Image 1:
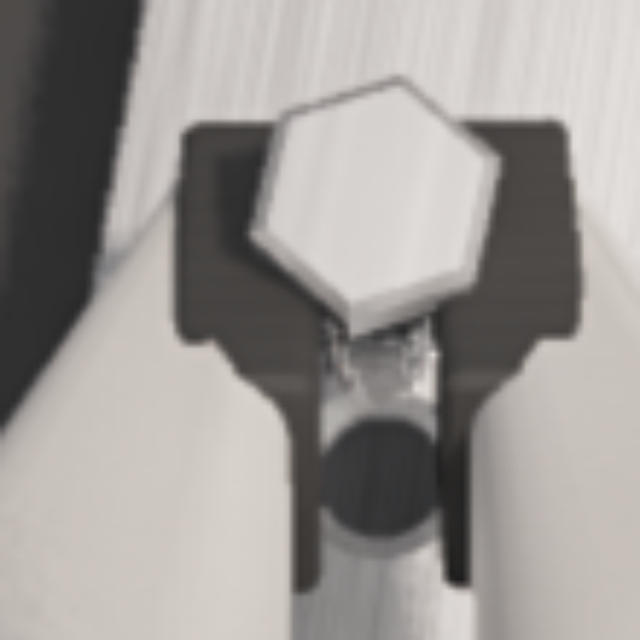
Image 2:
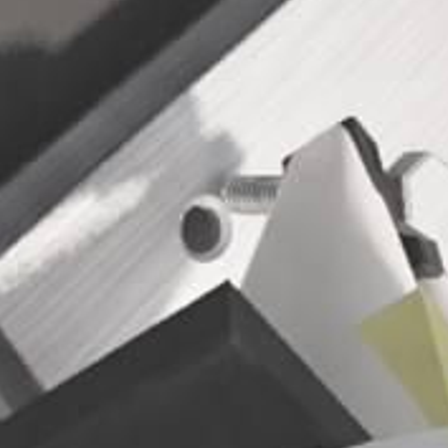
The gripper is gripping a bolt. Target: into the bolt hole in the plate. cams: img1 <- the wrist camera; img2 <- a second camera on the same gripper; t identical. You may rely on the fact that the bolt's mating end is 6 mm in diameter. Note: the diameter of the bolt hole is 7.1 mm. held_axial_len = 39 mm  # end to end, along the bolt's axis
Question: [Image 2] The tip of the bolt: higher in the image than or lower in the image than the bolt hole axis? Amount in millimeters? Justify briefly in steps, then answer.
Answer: Tip at [236, 195], bolt hole at [206, 229]
Gap along the axis ≈ 1.7 mm
Pushed straight in, it lands at [230, 195]
Its miss has a component of 33.0 px toward the top of the picture
Scale that way ≈ 7.03 px/mm
Offset = 33.0 / 7.03 = 4.7 mm
So: higher, 4.7 mm
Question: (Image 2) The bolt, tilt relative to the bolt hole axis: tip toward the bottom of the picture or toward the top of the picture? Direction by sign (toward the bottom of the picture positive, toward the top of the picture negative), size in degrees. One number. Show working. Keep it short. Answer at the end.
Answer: Tip at [236, 195]
30 mm back along its center line: [381, 195]
If it were straight, that would be at [375, 189]
The difference has a component of 5.7 px toward the bottom of the picture
At about 8.03 px/mm, that's 5.7 / 8.03 = 0.7 mm
Its tail end leans asin(0.7 / 30) = 1° that way, so its tip points toward the top of the picture
So: -1
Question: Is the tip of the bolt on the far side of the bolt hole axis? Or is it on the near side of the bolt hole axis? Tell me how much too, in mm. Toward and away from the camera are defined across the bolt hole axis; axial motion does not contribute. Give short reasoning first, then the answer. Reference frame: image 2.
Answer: Tip at [236, 195], bolt hole at [206, 229]
Gap along the axis ≈ 1.7 mm
Pushed straight in, it lands at [230, 195]
Its miss has a component of 24.9 px to the far side
Scale that way ≈ 5.7 px/mm
Offset = 24.9 / 5.7 = 4.4 mm
So: far side, 4.4 mm
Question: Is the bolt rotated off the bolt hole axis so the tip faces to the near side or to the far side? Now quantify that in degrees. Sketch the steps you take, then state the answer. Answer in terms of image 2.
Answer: Tip at [236, 195]
30 mm back along its center line: [381, 195]
If it were straight, that would be at [375, 189]
The difference has a component of 5.5 px to the far side
At about 5.96 px/mm, that's 5.5 / 5.96 = 0.9 mm
Its tail end leans asin(0.9 / 30) = 2° that way, so its tip points to the near side
So: near side, 2°
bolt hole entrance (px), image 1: [380, 472]
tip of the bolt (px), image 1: [377, 351]
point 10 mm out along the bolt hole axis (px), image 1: [372, 448]
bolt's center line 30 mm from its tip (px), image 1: [375, 239]
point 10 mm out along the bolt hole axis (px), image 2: [247, 228]
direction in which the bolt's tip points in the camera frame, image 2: [-0.60, 0.12, 0.79]
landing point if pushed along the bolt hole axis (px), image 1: [378, 356]
